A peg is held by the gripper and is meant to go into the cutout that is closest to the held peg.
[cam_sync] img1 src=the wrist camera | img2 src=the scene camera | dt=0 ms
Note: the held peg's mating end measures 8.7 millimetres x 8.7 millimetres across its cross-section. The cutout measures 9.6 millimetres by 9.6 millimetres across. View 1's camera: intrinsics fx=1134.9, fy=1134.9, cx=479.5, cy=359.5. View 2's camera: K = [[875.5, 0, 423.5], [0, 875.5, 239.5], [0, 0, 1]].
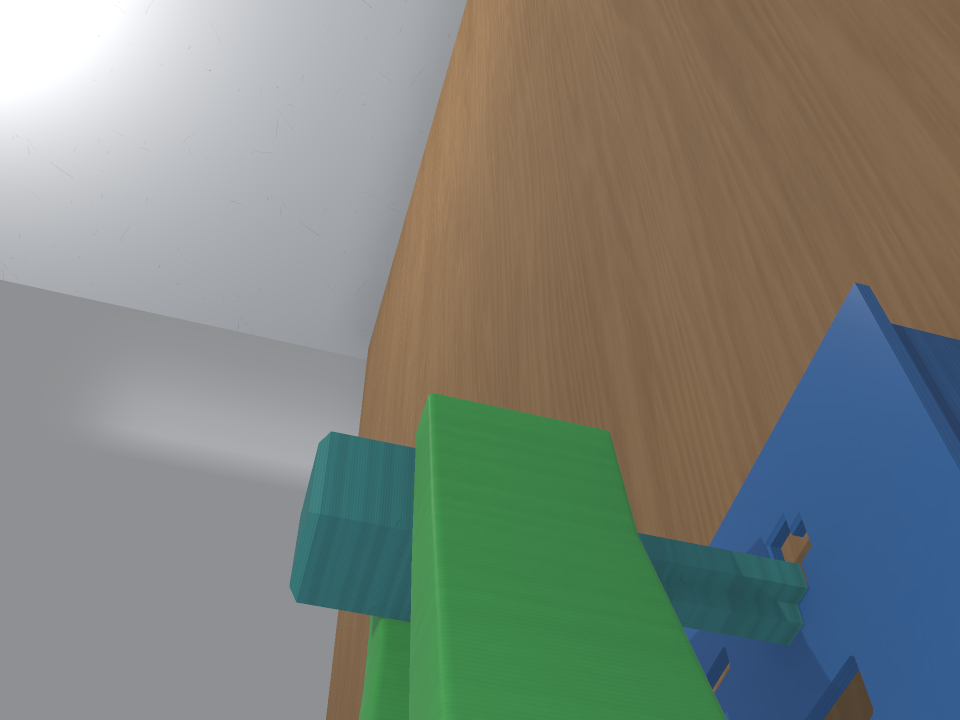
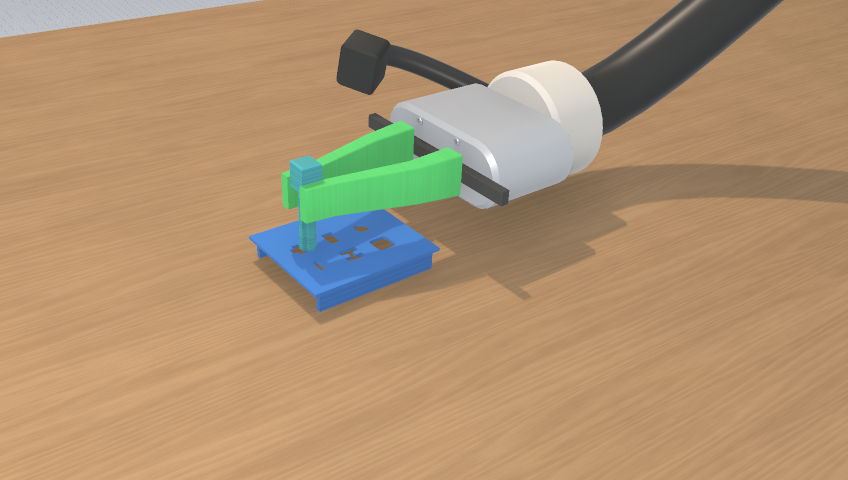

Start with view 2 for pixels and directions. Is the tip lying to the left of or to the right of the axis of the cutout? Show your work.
Tip at [308, 247], cutout at [299, 248]
Gap along the axis ≈ 0.2 mm
Pushed straight in, it lands at [308, 247]
Its miss has a component of 8.8 px right
Scale that way ≈ 1.84 px/mm
Offset = 8.8 / 1.84 = 4.8 mm
=> right
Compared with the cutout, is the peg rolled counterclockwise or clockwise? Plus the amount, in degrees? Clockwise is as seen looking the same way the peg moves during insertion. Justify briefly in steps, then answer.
Across its tip, its midline runs from [301, 249] to [314, 245]
Matched to the cutout, that would run from [301, 249] to [314, 245]
So it's rolled about 0°
=> 0°
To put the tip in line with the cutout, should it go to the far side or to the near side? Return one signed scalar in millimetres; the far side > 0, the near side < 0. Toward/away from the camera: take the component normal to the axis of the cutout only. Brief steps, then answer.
View 2: tip at [308, 247], cutout at [299, 248]
View 1: tip at [786, 603], cutout at [784, 562]
Let g be the gap along the axis, d the offset away from view 2's camera, and s the offset to the right in view 2
s ≈ 4.8 mm
In view 2 it looks 0.6 mm out along the axis: 0.85 g + 0.52 d = 0.6
In view 1 it looks -0.9 mm out along the axis: 0.89 g - 0.42 d - 0.14 s = -0.9
Solving: g = 0.2 mm, d = 0.9 mm
=> -0.9
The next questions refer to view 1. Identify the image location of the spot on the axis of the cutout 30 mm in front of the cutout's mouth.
[525, 510]
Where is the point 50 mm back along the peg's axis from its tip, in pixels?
[330, 518]
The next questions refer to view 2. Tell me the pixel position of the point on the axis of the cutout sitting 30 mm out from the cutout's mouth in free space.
[297, 200]
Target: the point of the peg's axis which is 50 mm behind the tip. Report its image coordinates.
[305, 165]
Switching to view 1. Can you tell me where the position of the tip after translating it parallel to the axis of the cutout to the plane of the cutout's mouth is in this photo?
[788, 604]
